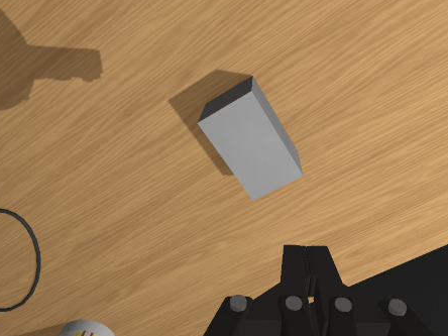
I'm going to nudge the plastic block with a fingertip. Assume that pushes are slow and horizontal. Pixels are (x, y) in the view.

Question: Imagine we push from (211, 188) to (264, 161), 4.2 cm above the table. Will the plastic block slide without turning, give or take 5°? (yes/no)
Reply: no
